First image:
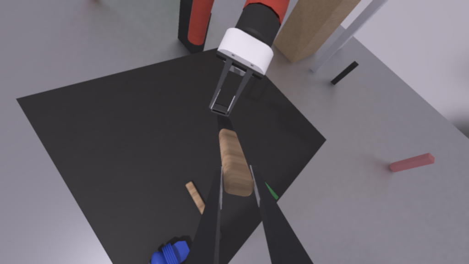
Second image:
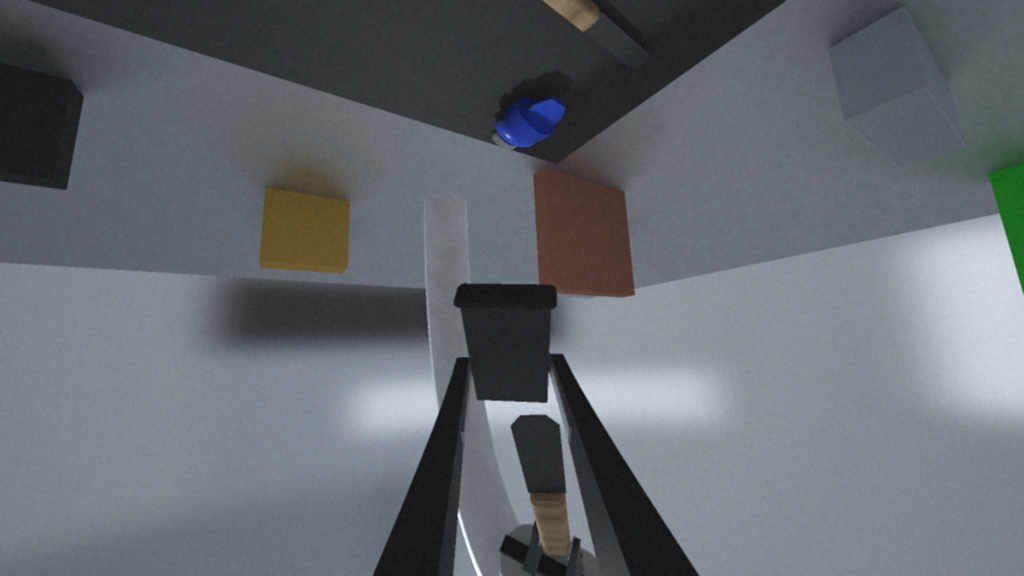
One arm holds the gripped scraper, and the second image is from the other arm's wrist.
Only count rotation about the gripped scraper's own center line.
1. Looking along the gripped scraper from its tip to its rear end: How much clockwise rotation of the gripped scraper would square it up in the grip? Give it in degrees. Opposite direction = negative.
21
